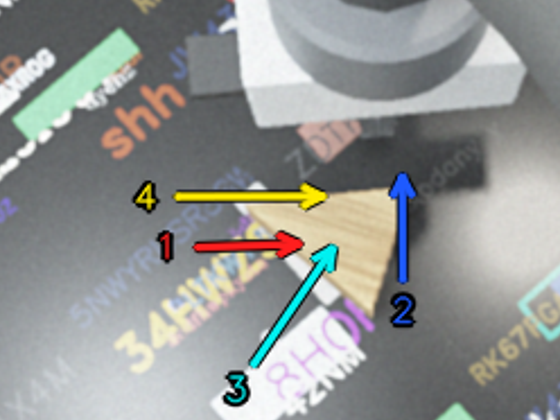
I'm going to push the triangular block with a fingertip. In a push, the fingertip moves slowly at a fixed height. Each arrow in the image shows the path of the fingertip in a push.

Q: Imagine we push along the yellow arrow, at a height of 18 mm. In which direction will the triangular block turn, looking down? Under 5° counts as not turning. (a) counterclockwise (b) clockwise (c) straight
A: c
